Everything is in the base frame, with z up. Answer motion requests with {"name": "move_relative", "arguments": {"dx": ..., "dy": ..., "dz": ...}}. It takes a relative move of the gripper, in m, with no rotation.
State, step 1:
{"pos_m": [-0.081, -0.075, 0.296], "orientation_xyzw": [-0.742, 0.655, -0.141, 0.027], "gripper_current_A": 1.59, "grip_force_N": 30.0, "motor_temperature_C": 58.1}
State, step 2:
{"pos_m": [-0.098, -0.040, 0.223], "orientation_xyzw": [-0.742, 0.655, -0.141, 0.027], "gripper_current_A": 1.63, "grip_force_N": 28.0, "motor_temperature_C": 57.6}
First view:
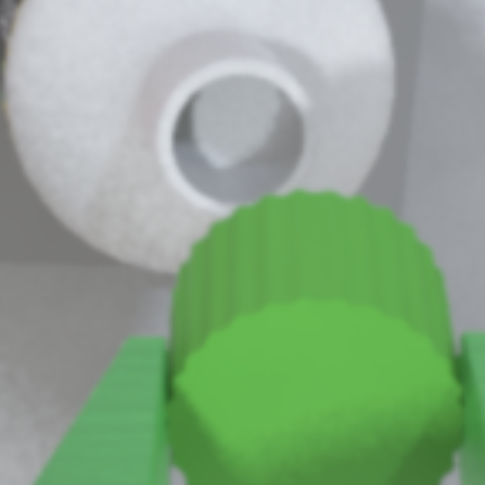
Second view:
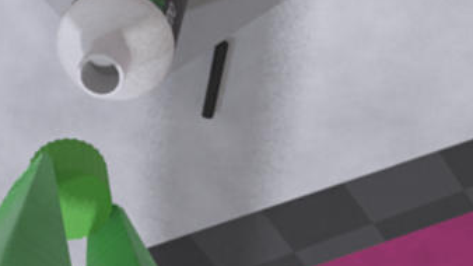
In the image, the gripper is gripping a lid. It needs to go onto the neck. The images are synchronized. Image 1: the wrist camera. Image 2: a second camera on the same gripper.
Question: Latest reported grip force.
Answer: 28.0 N
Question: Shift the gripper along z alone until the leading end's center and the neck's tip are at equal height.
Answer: {"name": "move_relative", "arguments": {"dx": 0.000, "dy": 0.000, "dz": -0.056}}
